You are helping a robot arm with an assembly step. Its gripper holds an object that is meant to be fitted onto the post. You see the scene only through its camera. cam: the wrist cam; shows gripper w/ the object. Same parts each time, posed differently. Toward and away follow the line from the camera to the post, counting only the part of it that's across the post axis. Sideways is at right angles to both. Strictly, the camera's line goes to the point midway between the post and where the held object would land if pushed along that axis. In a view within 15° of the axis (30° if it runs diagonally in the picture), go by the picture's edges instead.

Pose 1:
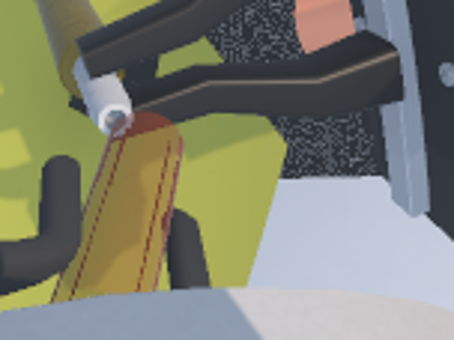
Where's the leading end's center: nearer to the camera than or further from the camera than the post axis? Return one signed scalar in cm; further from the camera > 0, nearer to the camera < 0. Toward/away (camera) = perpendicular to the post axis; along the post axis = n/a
0.47
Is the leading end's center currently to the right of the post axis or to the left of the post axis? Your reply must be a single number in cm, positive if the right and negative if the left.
0.32

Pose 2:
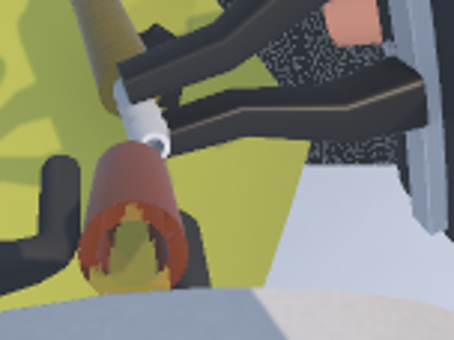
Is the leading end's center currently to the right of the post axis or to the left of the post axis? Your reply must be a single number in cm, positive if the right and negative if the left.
-0.58

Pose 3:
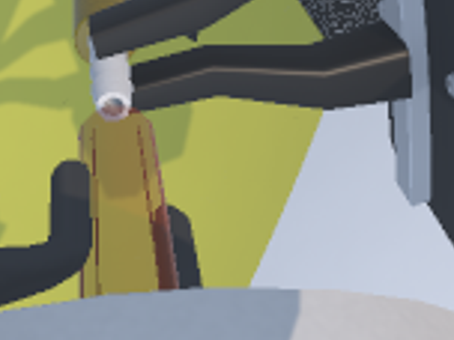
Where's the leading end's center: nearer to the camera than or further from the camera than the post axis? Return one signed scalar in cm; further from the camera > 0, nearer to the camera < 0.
0.00
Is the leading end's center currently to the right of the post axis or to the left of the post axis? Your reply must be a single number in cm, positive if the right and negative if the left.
0.00
